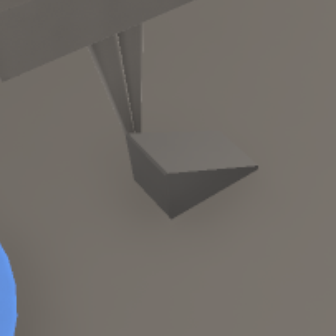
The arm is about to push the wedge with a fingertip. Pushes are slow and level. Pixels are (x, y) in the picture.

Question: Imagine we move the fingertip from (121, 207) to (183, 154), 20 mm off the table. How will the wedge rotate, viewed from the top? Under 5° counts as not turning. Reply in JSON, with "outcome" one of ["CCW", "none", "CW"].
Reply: {"outcome": "none"}
